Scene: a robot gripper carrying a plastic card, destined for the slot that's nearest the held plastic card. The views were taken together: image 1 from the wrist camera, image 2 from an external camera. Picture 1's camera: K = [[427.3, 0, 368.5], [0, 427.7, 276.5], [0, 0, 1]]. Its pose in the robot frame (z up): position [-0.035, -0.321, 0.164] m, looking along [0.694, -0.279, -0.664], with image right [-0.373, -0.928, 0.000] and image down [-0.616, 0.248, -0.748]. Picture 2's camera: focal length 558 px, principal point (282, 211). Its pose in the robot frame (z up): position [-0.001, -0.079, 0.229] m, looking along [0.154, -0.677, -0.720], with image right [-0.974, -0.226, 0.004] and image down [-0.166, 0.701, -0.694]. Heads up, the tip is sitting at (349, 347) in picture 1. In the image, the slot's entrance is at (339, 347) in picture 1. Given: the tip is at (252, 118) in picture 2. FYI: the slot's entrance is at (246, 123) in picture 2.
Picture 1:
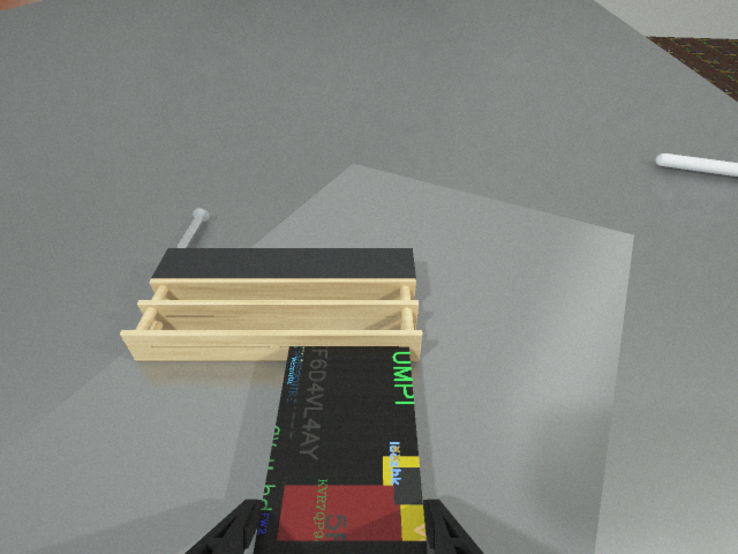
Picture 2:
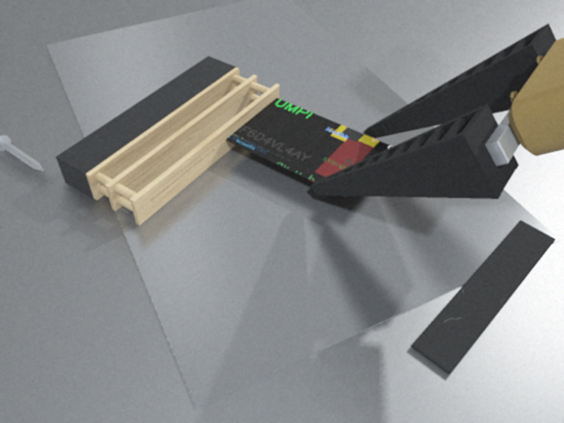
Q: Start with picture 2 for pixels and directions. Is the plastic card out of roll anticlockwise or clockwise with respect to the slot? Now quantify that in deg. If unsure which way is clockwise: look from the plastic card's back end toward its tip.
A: 0 deg
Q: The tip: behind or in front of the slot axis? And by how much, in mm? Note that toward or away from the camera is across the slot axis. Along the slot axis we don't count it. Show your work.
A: Picture 2: tip at (252, 118), slot at (246, 123)
Picture 1: tip at (349, 347), slot at (339, 347)
Let g be the gap along the axis, d the offset away from picture 2's camera, and s the offset downward in picture 2
s ≈ -4.6 mm
In picture 2 it looks 2.3 mm out along the axis: 0.86 g + 0.51 d = 2.3
In picture 1 it looks 4.5 mm across the axis (right is positive): 0.78 d - 0.63 s = 4.5
Solving: g = 1.5 mm, d = 2.1 mm
Final answer: 2.1 mm behind
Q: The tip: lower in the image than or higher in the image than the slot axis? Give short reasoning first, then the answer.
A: Tip at (252, 118), slot at (246, 123)
Gap along the axis ≈ 1.4 mm
Pushed straight in, it lands at (250, 117)
Its miss has a component of 7.2 px toward the top of the picture
Scale that way ≈ 1.57 px/mm
Offset = 7.2 / 1.57 = 4.6 mm
Final answer: Higher
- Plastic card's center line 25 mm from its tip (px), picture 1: (347, 395)
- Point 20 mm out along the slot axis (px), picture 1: (336, 384)
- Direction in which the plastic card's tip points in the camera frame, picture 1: [0.00, -0.67, 0.74]
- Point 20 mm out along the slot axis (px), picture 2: (271, 134)
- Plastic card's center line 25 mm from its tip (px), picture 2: (284, 132)
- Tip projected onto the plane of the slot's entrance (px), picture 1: (349, 344)
